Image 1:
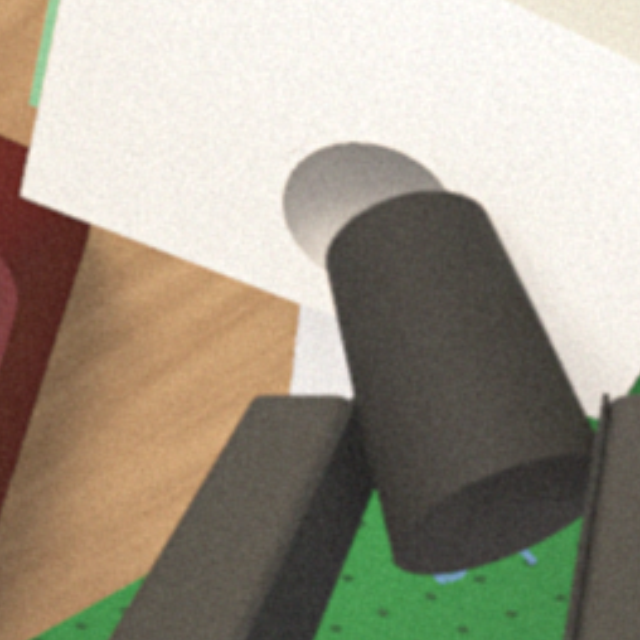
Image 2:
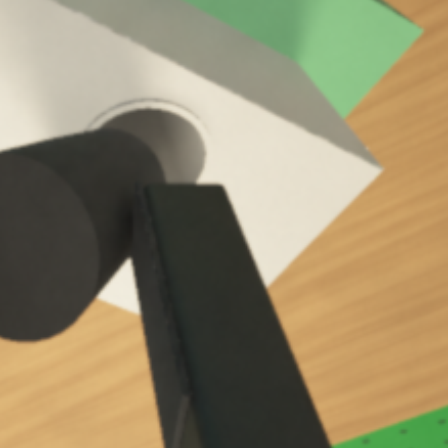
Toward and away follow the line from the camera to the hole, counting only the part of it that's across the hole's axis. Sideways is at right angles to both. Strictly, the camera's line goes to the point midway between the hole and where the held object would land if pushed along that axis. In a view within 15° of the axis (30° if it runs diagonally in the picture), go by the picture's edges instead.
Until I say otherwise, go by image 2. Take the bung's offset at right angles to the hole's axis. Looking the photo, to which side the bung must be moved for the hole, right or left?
Right
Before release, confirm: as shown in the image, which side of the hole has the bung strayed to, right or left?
Left
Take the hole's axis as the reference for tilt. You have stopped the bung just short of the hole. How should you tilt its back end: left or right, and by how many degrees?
Right, 20°
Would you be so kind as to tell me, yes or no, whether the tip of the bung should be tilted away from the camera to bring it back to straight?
No
